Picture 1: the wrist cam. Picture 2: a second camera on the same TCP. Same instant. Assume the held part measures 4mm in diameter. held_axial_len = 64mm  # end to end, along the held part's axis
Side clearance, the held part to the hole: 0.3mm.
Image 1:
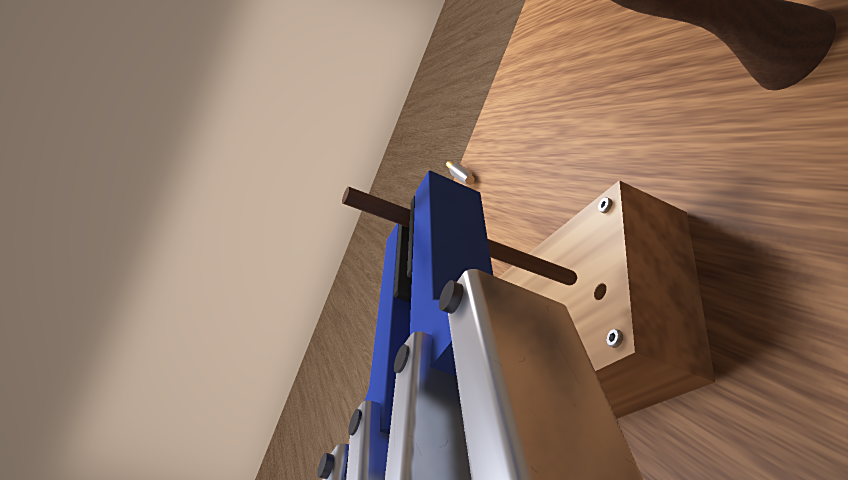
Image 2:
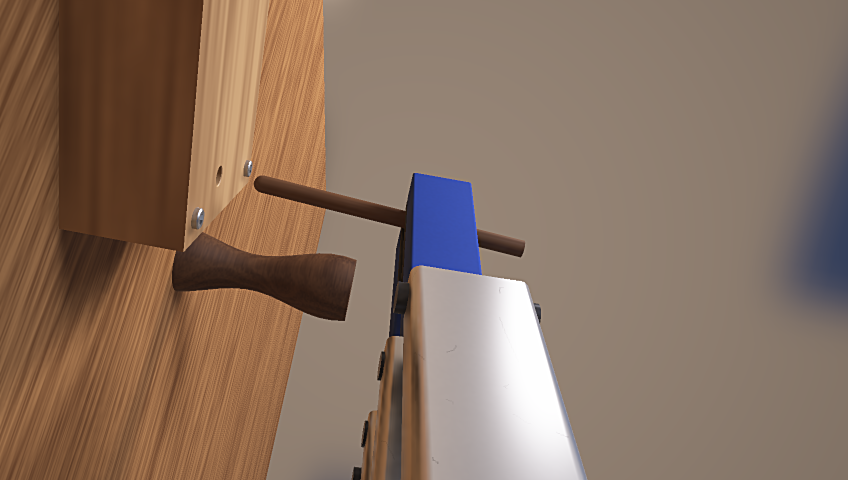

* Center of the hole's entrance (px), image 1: (600, 291)
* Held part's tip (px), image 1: (575, 279)
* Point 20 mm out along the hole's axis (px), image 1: (535, 265)
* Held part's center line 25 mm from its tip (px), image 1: (493, 249)
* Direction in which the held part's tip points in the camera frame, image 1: [0.88, 0.31, 0.35]
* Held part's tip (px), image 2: (254, 182)
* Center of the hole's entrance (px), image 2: (219, 176)
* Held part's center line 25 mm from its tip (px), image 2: (360, 208)
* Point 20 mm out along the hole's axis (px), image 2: (306, 193)
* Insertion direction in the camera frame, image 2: [-0.98, -0.19, -0.08]
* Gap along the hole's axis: 7.8 mm
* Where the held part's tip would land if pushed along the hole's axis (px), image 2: (220, 175)
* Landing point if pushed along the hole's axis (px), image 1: (599, 289)
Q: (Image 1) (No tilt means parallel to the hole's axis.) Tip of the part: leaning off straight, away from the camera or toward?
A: Away
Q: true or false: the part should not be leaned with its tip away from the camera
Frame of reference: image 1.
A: true
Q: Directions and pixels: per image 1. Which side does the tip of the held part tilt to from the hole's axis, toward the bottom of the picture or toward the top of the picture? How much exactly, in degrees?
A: 1° up
